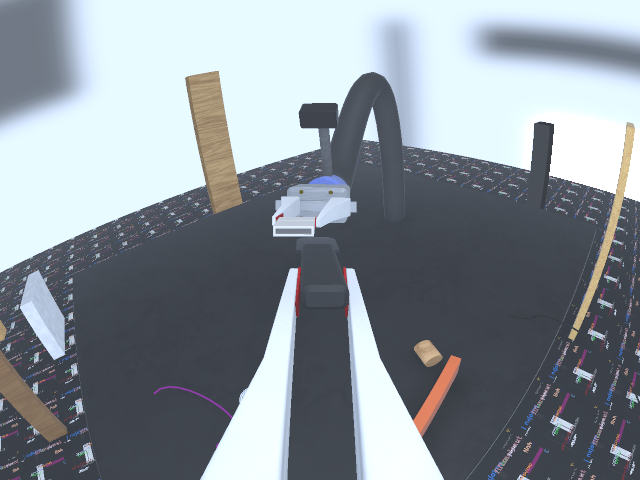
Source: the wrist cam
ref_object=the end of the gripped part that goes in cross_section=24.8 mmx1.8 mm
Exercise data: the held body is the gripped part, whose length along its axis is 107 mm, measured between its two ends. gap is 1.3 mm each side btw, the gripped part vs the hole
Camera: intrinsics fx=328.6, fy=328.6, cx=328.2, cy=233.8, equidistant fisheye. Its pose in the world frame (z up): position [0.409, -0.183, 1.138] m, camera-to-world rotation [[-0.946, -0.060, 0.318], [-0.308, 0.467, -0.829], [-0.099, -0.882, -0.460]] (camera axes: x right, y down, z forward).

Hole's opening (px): (293, 231)
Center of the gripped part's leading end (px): (315, 237)
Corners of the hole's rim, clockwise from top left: (275, 228), (311, 228), (311, 234), (275, 234)
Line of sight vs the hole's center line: 13°
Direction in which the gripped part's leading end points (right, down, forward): [-0.07, -0.20, 0.98]

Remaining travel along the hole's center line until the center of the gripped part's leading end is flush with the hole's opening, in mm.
Can't tell exactly from nearly end-on: probably 9 to 35 mm. A side view would settle it.
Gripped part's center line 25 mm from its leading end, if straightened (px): (314, 247)
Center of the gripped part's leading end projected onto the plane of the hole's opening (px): (316, 229)
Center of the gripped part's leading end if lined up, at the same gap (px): (290, 239)

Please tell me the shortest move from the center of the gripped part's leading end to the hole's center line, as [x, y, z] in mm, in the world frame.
[16.4, 5.9, 0.8]

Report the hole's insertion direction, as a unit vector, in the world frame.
[0.34, -0.91, -0.25]

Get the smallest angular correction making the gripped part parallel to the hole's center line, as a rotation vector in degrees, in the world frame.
[-1, 0, -3]

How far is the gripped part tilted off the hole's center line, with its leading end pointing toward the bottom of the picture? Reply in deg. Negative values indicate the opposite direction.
1

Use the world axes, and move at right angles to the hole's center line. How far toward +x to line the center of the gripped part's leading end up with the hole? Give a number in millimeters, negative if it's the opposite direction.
16.4

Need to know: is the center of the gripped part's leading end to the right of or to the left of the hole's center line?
Right

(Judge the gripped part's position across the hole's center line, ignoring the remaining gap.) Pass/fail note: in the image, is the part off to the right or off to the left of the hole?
Off to the right
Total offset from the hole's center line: 17.5 mm
